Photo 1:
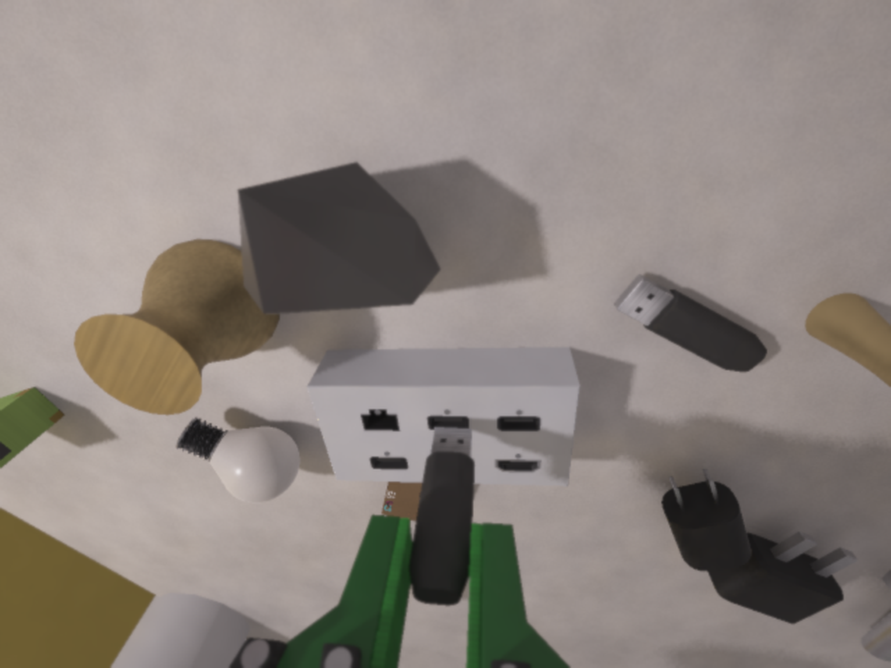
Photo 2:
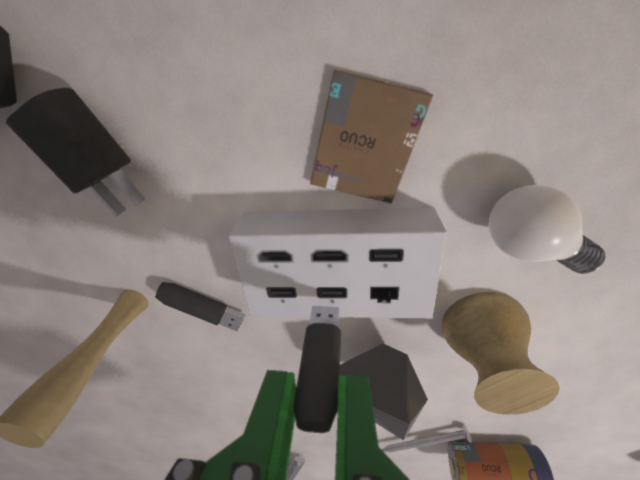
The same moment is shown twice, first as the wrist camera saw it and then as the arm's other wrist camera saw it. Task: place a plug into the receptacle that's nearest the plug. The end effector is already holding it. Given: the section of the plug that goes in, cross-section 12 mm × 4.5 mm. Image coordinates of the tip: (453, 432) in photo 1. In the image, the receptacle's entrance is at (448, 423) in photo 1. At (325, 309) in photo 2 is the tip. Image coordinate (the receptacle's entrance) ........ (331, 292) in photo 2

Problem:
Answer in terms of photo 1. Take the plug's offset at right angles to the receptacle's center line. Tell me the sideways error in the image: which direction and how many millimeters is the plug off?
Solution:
Right, 2.0 mm
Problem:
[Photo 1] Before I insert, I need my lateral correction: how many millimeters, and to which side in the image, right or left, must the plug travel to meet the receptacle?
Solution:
2.0 mm, left
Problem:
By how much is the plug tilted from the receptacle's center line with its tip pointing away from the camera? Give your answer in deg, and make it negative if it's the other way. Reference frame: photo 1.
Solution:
-0.2
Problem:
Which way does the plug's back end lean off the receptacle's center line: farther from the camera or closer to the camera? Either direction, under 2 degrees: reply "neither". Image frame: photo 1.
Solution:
neither
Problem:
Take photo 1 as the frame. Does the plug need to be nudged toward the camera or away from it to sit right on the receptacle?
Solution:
Away from it
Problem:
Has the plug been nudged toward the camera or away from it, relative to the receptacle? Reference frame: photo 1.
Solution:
Toward it
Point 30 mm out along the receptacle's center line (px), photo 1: (439, 498)
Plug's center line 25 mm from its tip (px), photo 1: (446, 499)
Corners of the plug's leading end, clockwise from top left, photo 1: (434, 426), (472, 428), (471, 438), (435, 436)
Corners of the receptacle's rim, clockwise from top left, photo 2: (318, 288), (345, 288), (345, 296), (318, 296)
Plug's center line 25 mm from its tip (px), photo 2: (320, 357)
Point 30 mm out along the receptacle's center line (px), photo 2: (327, 346)
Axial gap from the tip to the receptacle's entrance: 7.5 mm
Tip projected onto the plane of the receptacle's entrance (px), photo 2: (326, 298)
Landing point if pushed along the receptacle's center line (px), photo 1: (455, 416)
